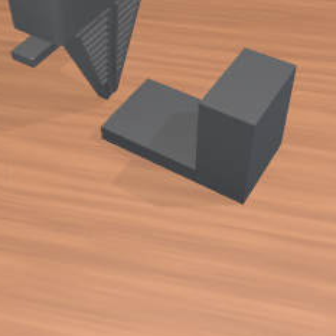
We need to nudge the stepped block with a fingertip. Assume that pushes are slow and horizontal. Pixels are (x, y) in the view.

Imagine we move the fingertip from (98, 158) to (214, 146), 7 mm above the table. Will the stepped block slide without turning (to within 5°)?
No.
